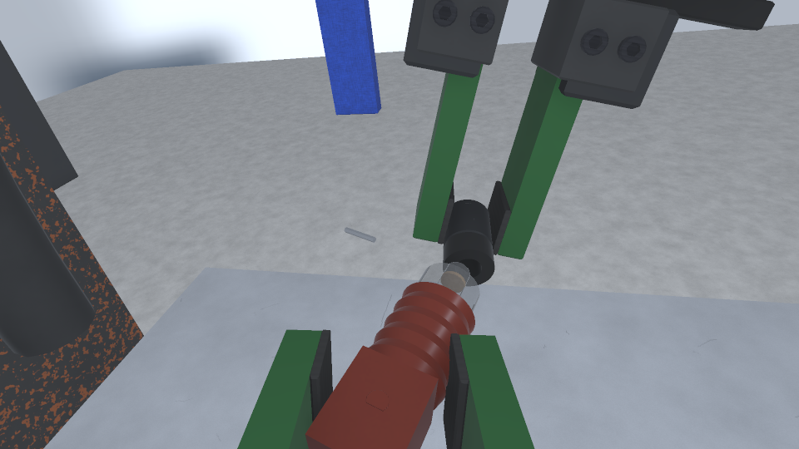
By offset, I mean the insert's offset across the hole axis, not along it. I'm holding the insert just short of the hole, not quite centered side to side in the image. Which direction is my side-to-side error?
Leftward.
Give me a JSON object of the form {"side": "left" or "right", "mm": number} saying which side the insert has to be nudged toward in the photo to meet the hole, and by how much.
{"side": "right", "mm": 2.7}
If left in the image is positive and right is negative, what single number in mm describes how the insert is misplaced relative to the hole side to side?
+2.7 mm
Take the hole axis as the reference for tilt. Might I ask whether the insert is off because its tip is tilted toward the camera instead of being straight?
No
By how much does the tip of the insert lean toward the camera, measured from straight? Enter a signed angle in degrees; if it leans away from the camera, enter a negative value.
-2.6°
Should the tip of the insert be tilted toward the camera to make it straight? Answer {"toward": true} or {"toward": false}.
{"toward": true}
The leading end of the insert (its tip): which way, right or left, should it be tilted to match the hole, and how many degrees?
Left, 19.7°
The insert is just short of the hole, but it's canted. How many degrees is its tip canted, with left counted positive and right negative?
-19.7°
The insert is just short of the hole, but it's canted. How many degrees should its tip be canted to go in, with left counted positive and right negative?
+19.7°
